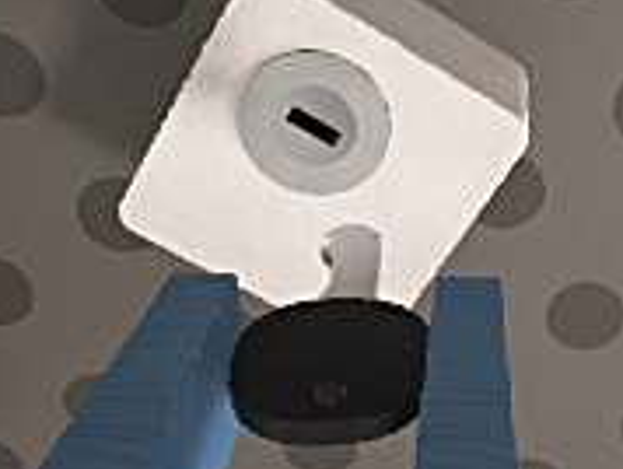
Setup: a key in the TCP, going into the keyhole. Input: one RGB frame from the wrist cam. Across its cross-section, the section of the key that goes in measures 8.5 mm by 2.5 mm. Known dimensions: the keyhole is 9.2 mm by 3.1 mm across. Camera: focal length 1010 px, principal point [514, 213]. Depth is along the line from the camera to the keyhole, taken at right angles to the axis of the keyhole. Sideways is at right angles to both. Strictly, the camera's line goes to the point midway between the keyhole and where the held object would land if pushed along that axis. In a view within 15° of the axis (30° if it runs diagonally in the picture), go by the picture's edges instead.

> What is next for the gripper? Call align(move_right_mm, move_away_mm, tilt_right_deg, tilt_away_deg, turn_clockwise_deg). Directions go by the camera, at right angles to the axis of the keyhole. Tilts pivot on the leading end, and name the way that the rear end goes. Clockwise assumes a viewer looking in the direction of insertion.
align(-11.2, -1.4, -4, -1, 32)
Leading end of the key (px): [353, 231]
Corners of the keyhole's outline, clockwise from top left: [293, 105], [342, 133], [333, 147], [284, 119]
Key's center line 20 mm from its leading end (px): [342, 309]
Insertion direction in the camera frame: [-0.01, -0.45, 0.89]
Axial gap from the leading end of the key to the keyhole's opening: 26.8 mm
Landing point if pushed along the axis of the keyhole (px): [374, 157]
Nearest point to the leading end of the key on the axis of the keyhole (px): [282, 196]
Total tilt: 4 degrees
